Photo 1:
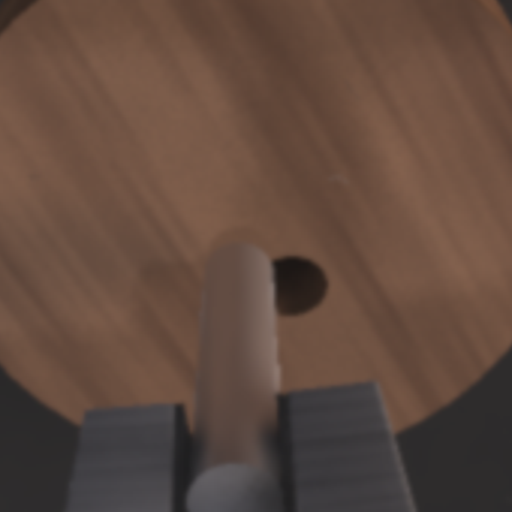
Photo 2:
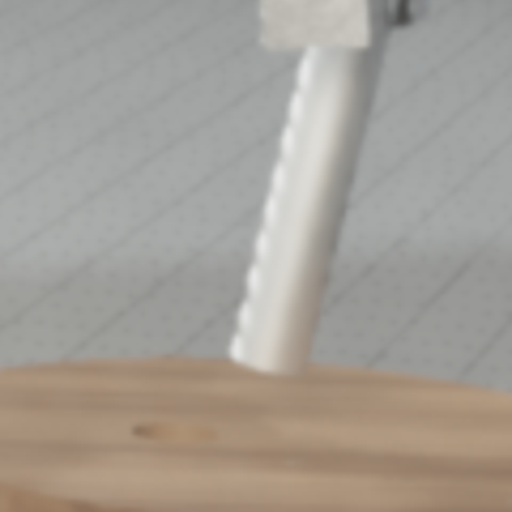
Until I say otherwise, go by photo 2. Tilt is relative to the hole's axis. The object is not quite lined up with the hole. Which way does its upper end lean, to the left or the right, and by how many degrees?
To the right, 10°
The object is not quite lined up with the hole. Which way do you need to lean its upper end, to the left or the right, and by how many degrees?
To the left, 10°
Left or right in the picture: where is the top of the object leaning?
Right
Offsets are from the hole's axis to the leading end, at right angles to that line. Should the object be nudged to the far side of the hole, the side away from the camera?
No
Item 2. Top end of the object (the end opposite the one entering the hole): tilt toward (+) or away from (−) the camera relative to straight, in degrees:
3°
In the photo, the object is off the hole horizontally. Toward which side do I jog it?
The left side
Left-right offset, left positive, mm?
-9.9 mm
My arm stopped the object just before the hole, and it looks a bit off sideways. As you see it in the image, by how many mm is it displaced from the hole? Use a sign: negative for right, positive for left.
-9.9 mm
